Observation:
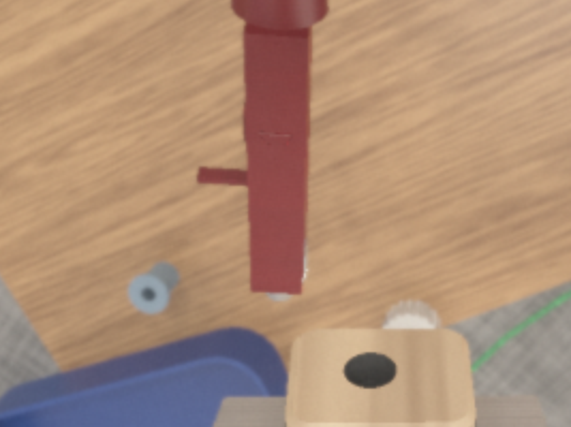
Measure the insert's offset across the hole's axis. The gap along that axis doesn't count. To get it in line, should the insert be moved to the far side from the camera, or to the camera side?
To the camera side, 1.9 mm.
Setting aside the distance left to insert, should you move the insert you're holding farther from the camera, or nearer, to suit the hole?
Nearer
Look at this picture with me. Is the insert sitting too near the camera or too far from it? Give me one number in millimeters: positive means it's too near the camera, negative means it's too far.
-1.9 mm
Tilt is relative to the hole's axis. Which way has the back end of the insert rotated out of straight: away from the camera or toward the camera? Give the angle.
Toward the camera, 5°
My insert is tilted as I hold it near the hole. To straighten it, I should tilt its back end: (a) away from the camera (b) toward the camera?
a
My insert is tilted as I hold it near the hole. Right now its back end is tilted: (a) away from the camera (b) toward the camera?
b
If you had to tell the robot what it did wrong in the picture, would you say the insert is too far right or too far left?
I'd say it's too far left.
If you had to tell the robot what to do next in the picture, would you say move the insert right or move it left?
I'd say move it right.
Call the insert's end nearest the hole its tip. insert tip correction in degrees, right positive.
5
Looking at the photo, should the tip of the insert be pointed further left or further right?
It should be pointed further right.
